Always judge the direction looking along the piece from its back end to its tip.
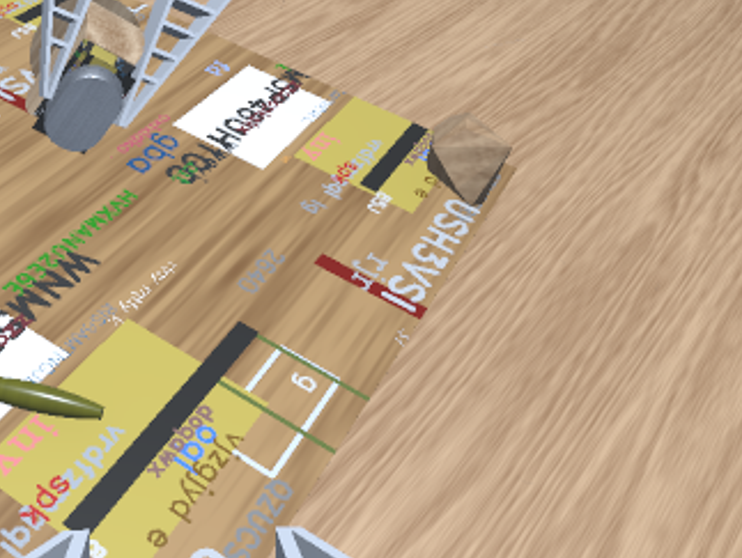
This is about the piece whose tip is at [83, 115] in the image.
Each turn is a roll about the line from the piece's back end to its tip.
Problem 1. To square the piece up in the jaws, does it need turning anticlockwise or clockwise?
clockwise
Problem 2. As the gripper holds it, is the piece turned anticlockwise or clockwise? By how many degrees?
anticlockwise, 7 degrees
